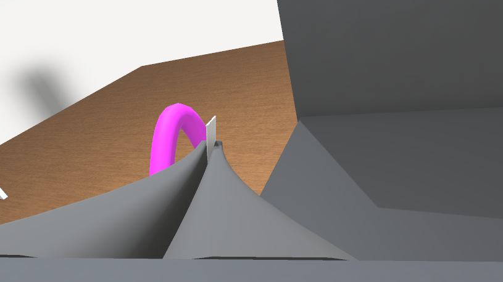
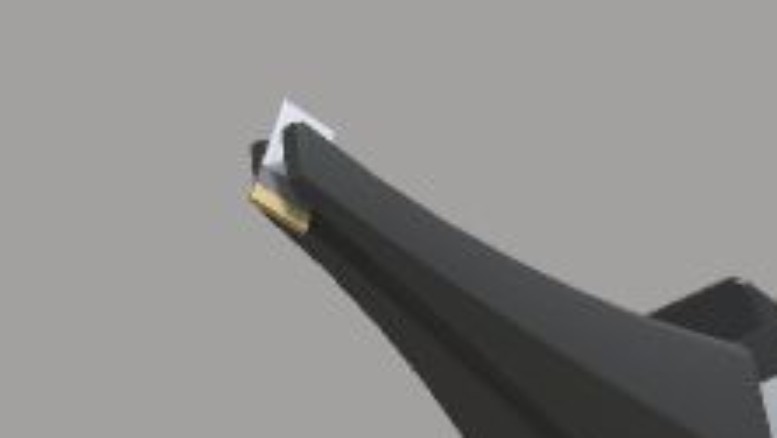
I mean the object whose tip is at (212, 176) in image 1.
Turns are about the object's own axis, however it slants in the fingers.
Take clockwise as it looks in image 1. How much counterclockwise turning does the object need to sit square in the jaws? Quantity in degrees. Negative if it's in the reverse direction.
22
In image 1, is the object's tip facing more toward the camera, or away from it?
Away
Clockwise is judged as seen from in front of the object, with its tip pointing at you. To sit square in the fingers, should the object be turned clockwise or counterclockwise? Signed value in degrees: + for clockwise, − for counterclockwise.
22
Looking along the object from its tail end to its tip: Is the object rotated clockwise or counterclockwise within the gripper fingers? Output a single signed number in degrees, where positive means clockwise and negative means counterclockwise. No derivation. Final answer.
22
